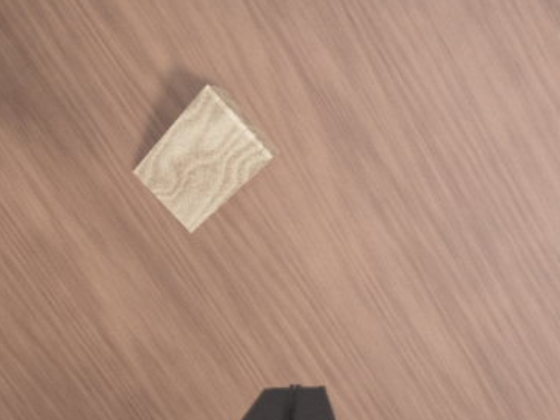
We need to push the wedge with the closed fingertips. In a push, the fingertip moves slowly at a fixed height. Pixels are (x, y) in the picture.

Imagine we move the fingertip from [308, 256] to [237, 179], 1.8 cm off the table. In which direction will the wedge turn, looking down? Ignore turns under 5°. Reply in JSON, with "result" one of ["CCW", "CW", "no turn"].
{"result": "no turn"}
